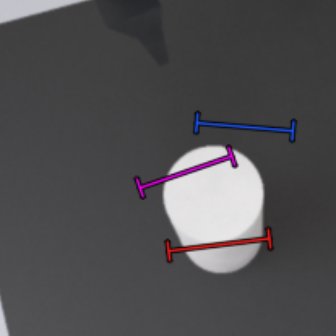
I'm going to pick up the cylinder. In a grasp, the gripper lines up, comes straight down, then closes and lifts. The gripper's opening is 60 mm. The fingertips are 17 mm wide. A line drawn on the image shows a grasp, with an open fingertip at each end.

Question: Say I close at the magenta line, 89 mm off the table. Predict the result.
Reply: A finger hits the cylinder on the way in.
